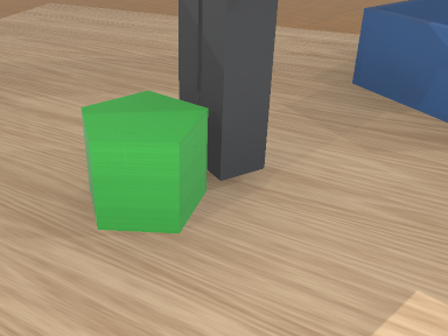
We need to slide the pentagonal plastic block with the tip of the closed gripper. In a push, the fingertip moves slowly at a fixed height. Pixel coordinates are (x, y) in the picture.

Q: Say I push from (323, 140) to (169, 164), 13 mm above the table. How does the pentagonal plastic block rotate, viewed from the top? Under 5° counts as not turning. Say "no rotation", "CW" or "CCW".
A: no rotation
